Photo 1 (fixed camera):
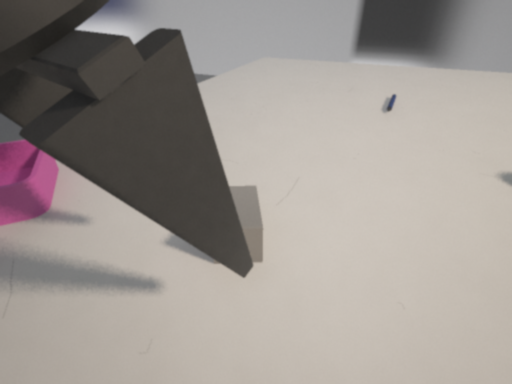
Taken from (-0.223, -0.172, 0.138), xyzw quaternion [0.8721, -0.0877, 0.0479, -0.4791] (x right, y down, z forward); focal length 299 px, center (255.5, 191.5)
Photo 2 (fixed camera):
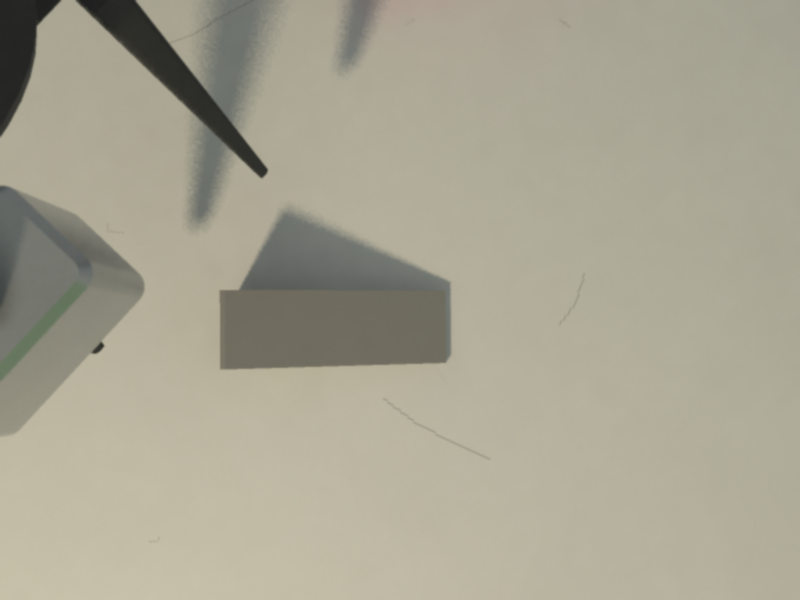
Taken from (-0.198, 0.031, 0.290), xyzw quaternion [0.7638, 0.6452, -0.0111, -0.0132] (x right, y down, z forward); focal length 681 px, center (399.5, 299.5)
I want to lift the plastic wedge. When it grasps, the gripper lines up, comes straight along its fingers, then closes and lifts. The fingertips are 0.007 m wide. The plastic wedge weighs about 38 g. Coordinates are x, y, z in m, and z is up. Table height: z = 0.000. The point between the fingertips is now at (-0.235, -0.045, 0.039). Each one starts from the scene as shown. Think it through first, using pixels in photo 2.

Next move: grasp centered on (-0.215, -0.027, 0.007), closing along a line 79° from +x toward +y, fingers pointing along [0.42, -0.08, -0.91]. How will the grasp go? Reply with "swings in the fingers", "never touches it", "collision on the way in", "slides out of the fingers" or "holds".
Open fingertips: (153, 303) and (355, 307)
Their height above the table: 0.007 m
Way in: a finger hits the plastic wedge at (355, 293).
Answer: collision on the way in

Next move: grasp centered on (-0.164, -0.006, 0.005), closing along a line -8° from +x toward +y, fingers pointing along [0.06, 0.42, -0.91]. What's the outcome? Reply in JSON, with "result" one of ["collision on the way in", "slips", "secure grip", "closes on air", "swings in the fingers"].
Open fingertips: (323, 316) and (329, 519)
Their height above the table: 0.005 m
Way in: a finger hits the plastic wedge at (293, 310).
Answer: {"result": "collision on the way in"}

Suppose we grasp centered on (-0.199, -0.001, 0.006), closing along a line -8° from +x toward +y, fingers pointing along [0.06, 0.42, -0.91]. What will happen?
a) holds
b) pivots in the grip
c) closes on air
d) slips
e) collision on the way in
Open fingertips: (319, 232) and (326, 433)
Their height above the table: 0.006 m
Way in: clear.
The fingers overlap it by 0.018 m from their tips.
Width at the pads: 0.030 m
Once gripped, the pads press on it head-on.
Weight: about 38 g
Center of mass: (310, 328)
The pads can hold that.
Answer: a

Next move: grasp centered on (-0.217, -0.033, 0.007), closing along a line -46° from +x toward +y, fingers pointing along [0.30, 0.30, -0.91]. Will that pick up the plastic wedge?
Open fingertips: (178, 386) and (298, 222)
Their height above the table: 0.007 m
Way in: clear.
The fingers overlap it by 0.019 m from their tips.
They only catch its edge, so the first finger pushes it aside.
Answer: No

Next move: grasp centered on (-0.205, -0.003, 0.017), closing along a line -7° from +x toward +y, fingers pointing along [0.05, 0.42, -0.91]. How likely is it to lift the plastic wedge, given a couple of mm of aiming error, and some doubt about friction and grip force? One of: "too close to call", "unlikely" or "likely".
Open fingertips: (308, 214) and (317, 423)
Their height above the table: 0.017 m
Way in: clear.
The fingers overlap it by 0.005 m from their tips.
Width at the pads: 0.030 m
Once gripped, the pads press on it head-on.
Weight: about 38 g
Center of mass: (310, 328)
The pads can hold that.
Answer: likely

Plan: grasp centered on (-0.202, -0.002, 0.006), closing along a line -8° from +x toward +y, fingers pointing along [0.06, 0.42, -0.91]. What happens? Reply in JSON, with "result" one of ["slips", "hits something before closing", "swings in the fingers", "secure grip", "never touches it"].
Open fingertips: (316, 226) and (322, 428)
Their height above the table: 0.006 m
Way in: clear.
The fingers overlap it by 0.018 m from their tips.
Width at the pads: 0.030 m
Once gripped, the pads press on it head-on.
Weight: about 38 g
Center of mass: (310, 328)
The pads can hold that.
Answer: {"result": "secure grip"}
